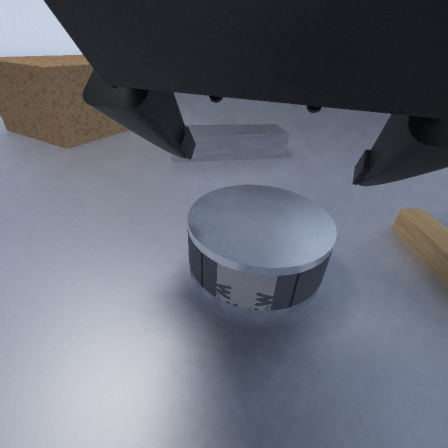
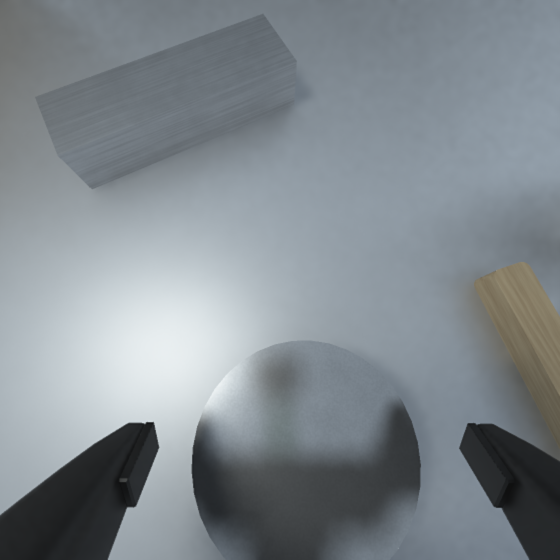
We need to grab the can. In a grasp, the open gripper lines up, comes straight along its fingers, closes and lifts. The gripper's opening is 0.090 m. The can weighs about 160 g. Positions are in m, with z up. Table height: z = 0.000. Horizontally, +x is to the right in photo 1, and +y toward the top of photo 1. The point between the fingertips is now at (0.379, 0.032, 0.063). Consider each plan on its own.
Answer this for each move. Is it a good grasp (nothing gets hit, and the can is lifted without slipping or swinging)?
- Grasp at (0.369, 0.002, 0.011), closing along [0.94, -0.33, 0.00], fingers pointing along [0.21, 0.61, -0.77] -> Yes.
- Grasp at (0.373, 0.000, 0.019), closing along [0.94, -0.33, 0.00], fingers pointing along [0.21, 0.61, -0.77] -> Yes.
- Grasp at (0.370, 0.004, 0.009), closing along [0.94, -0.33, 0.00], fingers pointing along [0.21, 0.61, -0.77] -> Yes.
